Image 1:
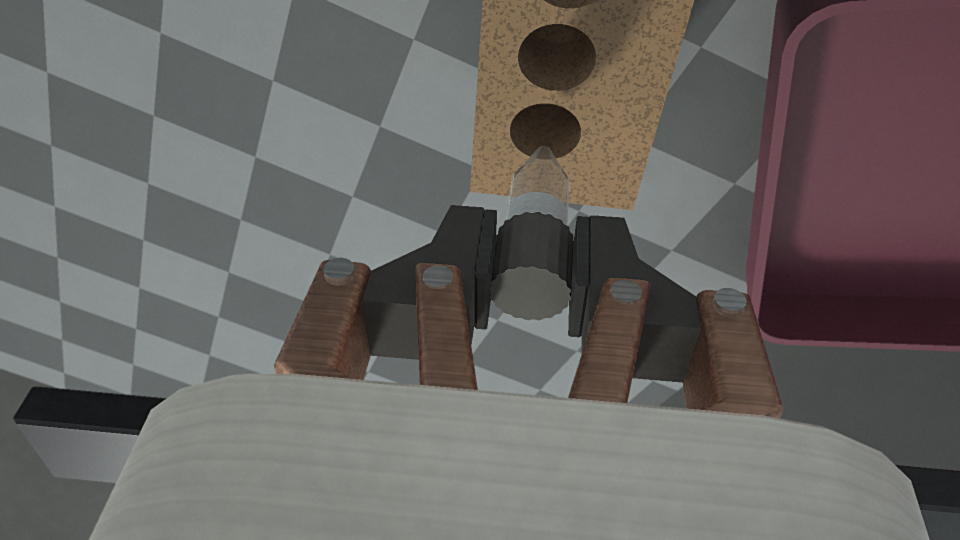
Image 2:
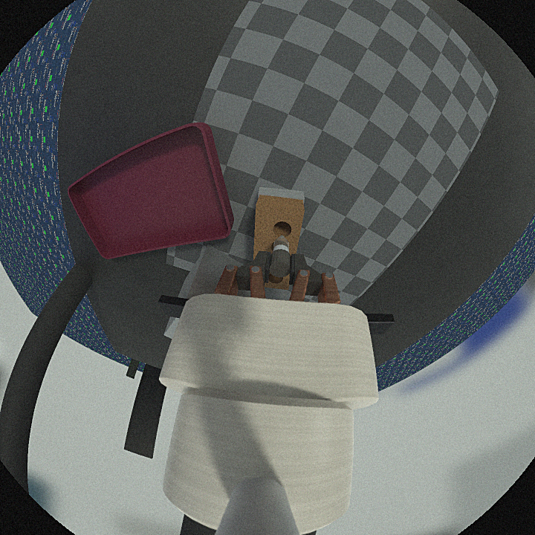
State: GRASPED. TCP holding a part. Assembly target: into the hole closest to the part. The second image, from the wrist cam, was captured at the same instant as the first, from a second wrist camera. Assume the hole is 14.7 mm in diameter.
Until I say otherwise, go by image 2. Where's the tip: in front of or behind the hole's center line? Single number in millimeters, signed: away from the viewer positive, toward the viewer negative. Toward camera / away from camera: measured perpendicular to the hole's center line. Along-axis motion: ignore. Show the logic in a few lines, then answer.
Image 2: tip at [281, 236], hole at [282, 229]
Image 1: tip at [543, 151], hole at [545, 132]
Let g be the gap along the axis, d the offset away from image 2's camera, and s the offset to the right in image 2
s ≈ 0.0 mm
In image 2 it looks 5.5 mm out along the axis: 0.5 g + 0.87 d = 5.5
In image 1 it looks 3.7 mm out along the axis: 0.63 g - 0.78 d - 0.01 s = 3.7
Solving: g = 8.0 mm, d = 1.7 mm
Answer: 1.7

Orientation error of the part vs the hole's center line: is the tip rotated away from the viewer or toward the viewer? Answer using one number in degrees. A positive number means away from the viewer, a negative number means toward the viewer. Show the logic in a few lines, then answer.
If it were straight, the part would be seen about 32° from end-on
It's seen about 34° from end-on
Its back end leans 34 - 32 = 2° away from the viewer, so its tip points toward the viewer
Answer: -2
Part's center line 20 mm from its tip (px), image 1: [537, 221]
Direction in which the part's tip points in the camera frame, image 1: [0.12, -0.73, 0.67]
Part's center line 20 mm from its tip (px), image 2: [280, 252]
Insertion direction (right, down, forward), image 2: [0.10, -0.65, 0.75]
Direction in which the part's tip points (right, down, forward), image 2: [0.09, -0.67, 0.74]
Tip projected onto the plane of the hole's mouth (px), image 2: [282, 231]
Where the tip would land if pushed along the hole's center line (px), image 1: [545, 125]
